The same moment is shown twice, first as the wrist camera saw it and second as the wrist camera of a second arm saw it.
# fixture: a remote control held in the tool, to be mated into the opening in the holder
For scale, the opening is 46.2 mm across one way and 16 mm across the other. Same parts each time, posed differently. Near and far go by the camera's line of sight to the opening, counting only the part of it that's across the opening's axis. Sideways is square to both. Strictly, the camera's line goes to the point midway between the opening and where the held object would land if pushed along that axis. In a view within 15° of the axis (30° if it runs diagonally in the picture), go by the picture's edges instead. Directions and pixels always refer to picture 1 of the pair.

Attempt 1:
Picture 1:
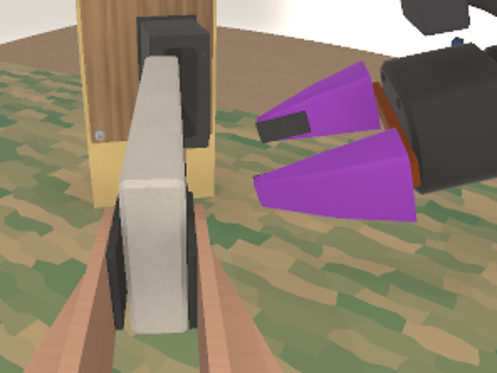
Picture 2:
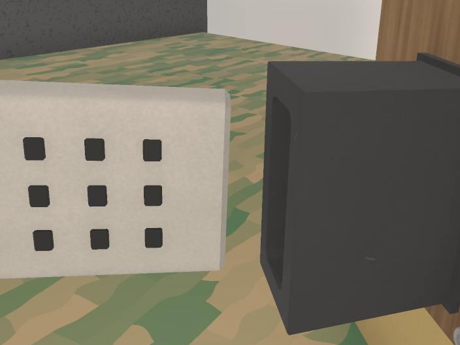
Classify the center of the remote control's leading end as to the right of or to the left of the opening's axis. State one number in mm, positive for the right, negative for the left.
-9.6
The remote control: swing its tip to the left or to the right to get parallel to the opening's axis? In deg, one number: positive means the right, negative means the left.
-7.3
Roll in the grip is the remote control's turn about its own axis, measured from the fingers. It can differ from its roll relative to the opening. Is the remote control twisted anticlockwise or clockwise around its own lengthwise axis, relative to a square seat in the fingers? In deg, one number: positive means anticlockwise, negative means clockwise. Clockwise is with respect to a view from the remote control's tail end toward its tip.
0.0
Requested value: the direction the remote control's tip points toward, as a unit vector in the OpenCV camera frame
[-0.02, -0.49, 0.87]

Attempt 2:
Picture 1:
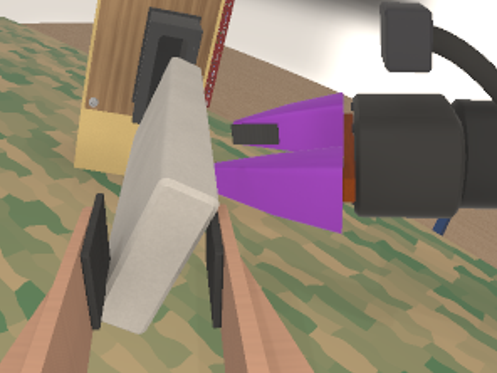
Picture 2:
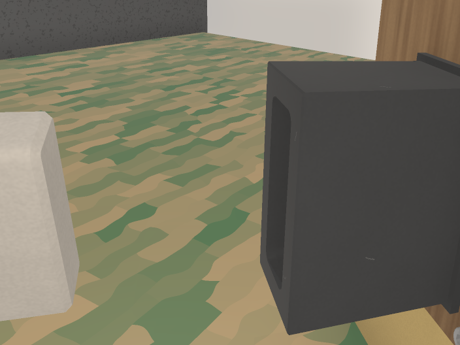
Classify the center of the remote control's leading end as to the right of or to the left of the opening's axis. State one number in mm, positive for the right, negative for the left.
-0.1
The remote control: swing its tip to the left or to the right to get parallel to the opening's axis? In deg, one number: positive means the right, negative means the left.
-2.3
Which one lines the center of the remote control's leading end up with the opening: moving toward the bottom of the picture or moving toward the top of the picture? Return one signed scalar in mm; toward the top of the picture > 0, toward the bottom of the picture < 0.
0.5
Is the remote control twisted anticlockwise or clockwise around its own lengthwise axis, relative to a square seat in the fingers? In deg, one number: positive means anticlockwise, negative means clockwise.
-26.4
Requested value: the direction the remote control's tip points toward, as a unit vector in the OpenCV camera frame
[0.00, -0.49, 0.87]
